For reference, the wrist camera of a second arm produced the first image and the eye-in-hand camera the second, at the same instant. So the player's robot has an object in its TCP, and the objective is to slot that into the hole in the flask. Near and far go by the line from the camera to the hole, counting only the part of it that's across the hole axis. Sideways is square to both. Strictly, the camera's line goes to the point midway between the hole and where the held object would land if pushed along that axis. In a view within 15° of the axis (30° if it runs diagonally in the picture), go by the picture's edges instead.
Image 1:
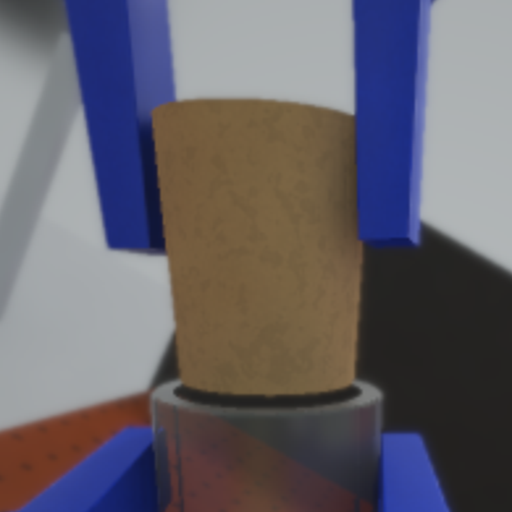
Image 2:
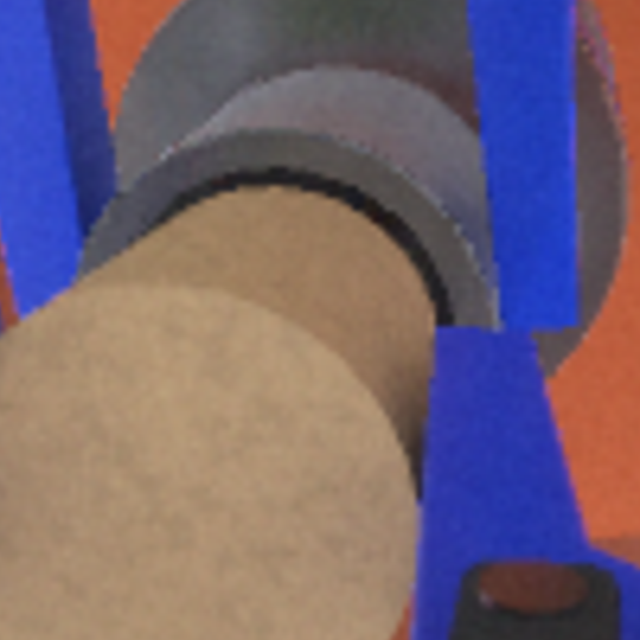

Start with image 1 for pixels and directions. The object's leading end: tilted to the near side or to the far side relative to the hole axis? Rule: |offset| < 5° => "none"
none
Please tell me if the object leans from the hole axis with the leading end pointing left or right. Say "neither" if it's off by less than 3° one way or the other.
neither
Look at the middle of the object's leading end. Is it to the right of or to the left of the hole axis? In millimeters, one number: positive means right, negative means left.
0
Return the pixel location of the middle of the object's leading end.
(268, 379)
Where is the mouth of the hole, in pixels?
(269, 389)
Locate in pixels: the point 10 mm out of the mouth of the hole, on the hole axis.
(268, 323)
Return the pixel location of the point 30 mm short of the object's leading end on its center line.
(264, 164)
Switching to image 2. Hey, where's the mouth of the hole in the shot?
(280, 342)
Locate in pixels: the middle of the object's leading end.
(276, 347)
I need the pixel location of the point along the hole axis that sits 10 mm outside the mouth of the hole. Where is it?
(256, 381)
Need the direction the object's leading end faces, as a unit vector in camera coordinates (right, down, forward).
[0.08, -0.31, 0.95]
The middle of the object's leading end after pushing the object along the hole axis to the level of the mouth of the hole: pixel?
(280, 341)
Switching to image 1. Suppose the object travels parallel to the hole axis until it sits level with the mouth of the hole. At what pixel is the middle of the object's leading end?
(269, 389)
